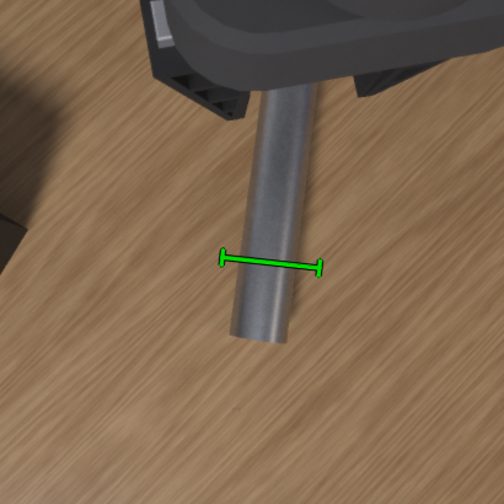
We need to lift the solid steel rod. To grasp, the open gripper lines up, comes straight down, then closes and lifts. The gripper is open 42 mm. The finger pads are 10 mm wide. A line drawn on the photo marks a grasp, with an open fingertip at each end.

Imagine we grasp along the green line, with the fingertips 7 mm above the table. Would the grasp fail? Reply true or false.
false
